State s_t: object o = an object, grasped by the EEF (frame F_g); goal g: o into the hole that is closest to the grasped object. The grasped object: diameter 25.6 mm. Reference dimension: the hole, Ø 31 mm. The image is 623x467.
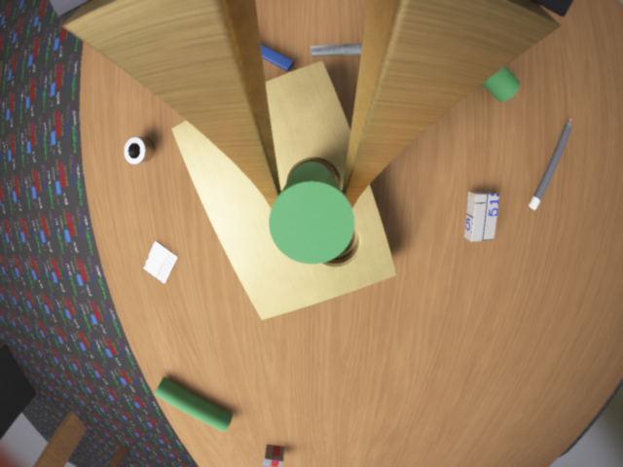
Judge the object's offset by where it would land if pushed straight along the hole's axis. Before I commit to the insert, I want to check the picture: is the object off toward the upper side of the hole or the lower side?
It's off toward the upper side in the picture.

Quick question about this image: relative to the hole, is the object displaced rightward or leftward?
It's displaced leftward.

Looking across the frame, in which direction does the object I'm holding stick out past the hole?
To the left.
